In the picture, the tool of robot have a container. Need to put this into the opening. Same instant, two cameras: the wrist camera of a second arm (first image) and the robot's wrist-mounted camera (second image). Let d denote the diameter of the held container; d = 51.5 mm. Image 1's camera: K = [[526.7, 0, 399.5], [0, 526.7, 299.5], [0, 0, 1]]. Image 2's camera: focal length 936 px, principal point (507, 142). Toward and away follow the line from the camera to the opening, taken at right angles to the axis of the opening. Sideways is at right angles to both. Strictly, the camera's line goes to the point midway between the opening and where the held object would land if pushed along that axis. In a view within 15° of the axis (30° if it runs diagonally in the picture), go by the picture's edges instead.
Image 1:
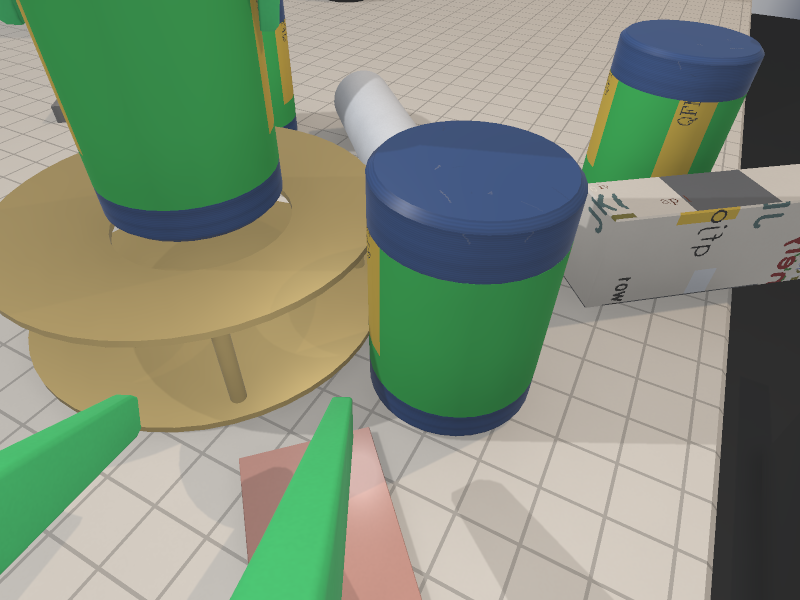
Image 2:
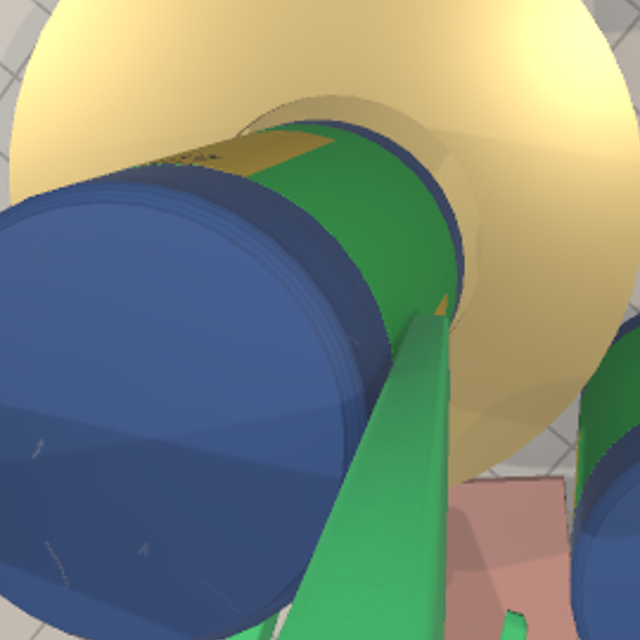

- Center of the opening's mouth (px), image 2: (337, 240)
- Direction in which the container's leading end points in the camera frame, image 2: [0.10, -0.11, 0.99]
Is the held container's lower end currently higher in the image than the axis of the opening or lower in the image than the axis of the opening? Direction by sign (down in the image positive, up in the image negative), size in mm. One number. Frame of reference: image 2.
1.7
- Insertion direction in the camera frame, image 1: [-0.02, 0.74, 0.67]
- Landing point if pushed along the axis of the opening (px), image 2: (338, 249)
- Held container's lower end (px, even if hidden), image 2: (325, 259)
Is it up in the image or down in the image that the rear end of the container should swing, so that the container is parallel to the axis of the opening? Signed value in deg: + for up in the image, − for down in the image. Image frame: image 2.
0
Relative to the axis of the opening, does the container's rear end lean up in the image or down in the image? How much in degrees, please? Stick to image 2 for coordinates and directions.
0°
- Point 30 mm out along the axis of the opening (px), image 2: (285, 282)
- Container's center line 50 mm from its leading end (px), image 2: (214, 351)
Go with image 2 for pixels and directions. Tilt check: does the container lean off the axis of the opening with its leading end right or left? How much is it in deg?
0°
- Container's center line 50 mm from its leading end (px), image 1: (149, 14)
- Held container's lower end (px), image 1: (197, 195)
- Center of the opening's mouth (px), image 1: (203, 215)
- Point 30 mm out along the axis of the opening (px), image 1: (179, 124)
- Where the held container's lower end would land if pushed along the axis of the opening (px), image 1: (203, 218)
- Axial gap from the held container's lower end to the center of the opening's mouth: 8.2 mm
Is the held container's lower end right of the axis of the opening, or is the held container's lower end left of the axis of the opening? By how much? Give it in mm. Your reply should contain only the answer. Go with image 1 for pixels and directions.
Left, 0.2 mm
